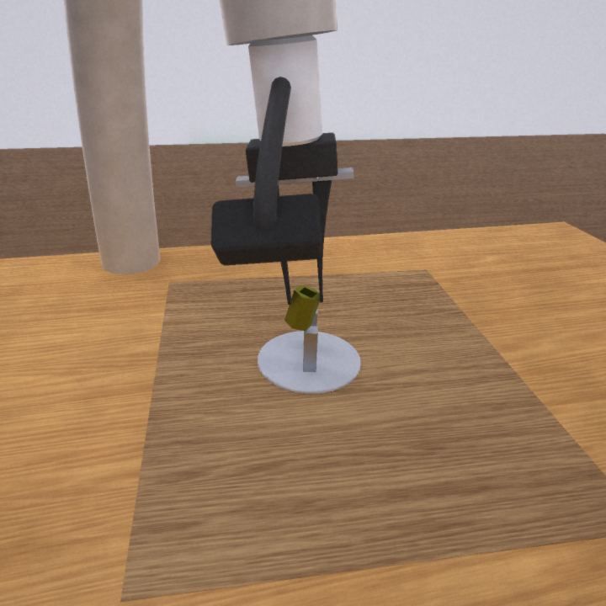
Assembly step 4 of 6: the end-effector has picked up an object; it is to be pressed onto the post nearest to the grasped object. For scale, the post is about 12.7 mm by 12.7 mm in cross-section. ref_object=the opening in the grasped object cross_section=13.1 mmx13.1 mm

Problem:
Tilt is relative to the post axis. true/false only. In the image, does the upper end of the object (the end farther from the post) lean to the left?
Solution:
false
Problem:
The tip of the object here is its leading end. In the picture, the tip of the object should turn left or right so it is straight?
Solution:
right
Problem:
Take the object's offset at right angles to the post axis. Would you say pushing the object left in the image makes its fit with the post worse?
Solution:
Yes
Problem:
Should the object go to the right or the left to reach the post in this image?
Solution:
The right
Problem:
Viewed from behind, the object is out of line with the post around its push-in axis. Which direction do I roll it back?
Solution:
Counterclockwise
